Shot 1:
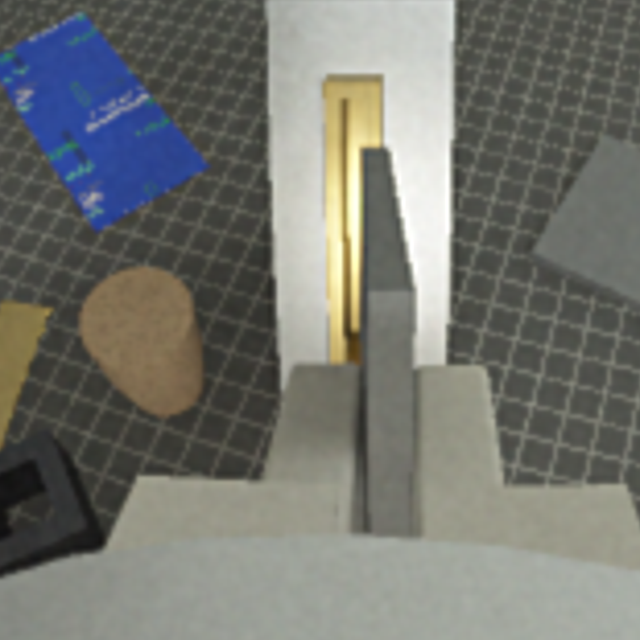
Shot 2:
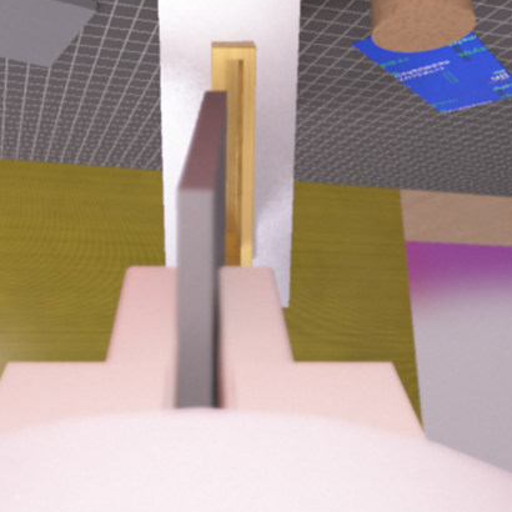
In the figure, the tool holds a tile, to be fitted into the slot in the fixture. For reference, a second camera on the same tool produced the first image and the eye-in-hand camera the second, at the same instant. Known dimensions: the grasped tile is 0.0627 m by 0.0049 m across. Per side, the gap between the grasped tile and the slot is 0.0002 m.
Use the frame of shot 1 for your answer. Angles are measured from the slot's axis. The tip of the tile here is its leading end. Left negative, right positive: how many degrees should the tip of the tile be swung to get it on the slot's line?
4°

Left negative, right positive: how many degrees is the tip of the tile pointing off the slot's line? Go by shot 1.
-4°

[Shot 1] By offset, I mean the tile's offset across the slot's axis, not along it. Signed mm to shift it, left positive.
6.0 mm
